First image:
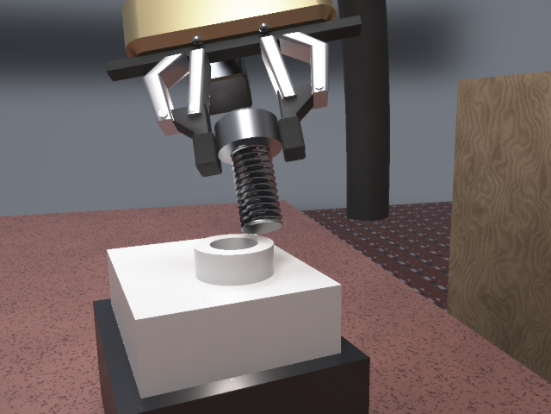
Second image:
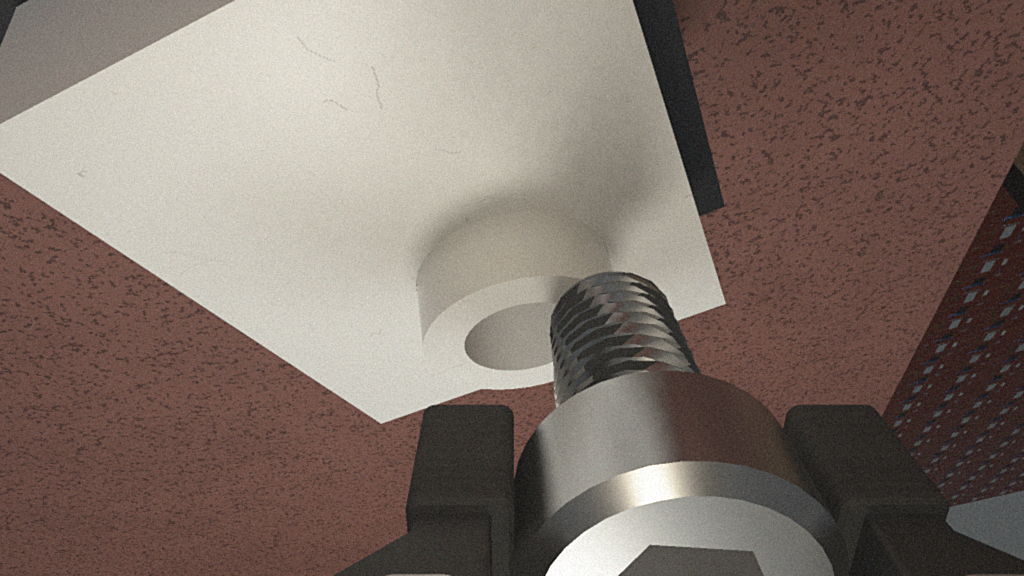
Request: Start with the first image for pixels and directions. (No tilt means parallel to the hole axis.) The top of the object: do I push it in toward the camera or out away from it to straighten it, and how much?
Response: In toward the camera, 29.3 degrees
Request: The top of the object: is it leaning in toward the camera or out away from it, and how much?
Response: Out away from the camera, 29.3 degrees
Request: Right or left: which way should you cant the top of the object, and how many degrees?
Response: Right, 6.8 degrees
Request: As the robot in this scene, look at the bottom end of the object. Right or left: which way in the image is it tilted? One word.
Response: right
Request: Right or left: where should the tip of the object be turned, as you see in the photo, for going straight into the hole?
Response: left
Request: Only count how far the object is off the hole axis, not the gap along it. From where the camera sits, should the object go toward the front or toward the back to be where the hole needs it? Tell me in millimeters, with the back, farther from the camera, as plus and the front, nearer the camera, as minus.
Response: -7.8 mm
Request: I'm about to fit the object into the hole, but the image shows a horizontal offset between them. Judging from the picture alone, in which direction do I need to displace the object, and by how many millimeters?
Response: Left, 13.1 mm.
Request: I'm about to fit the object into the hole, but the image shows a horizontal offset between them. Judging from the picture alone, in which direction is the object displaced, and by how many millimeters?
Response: Right, 13.1 mm.
